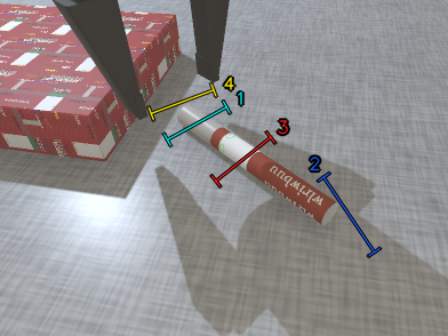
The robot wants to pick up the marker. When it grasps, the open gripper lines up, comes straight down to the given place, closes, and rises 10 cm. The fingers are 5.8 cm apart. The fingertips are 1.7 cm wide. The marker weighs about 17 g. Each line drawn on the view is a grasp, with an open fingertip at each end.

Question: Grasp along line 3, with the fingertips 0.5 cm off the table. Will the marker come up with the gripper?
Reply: Yes
